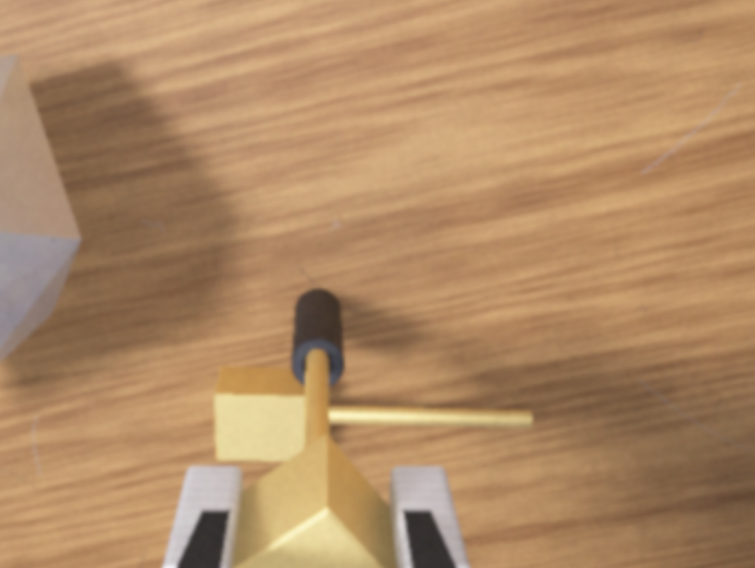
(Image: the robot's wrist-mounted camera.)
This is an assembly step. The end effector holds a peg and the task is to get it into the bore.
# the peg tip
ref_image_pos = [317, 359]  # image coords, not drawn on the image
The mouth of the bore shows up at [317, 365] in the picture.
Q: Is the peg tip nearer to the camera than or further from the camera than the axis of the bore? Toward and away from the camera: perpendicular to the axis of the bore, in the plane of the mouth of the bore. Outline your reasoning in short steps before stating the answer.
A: Tip at [317, 359], bore at [317, 365]
Gap along the axis ≈ 1.1 mm
Pushed straight in, it lands at [317, 357]
Its miss has a component of 8.6 px nearer to the camera
Scale that way ≈ 4.86 px/mm
Offset = 8.6 / 4.86 = 1.8 mm
Answer: nearer
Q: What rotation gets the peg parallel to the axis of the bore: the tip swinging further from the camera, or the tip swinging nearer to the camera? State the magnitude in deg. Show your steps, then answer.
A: If it were straight, the peg would be seen about 22° from end-on
It's seen about 23° from end-on
Its rear end leans 23 - 22 = 1° further from the camera, so its tip points nearer to the camera
Answer: 1 deg further
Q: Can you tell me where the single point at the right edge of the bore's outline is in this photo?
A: [332, 365]
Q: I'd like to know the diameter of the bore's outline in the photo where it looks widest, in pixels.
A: 29
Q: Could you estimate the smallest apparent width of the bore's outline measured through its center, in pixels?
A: 27
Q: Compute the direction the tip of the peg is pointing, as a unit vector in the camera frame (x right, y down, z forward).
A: [0.00, -0.54, 0.84]
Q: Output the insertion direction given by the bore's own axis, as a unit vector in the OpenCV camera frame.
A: [0.00, -0.52, 0.86]
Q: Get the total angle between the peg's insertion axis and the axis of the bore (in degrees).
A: 1
